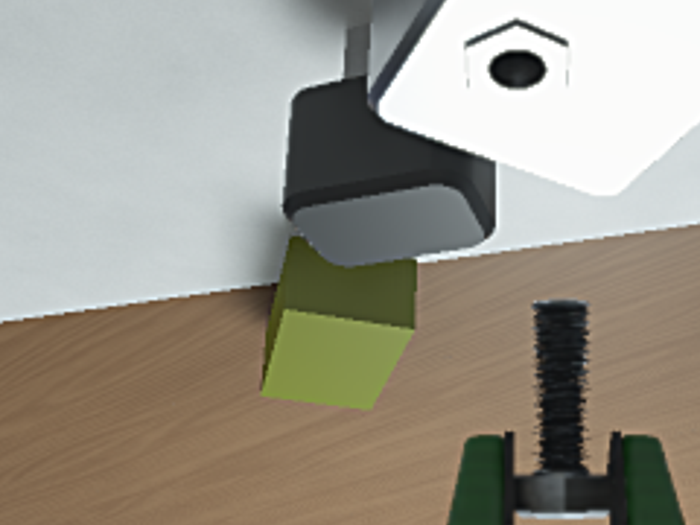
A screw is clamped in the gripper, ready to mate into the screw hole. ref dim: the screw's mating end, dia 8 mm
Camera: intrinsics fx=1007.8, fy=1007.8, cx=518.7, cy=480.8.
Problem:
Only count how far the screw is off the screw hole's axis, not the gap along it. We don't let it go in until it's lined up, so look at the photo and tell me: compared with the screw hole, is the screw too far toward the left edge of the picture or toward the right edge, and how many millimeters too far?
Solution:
Toward the right edge, 5.7 mm

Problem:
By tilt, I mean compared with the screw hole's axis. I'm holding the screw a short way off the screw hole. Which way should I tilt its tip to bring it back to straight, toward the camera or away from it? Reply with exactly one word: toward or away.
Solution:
away
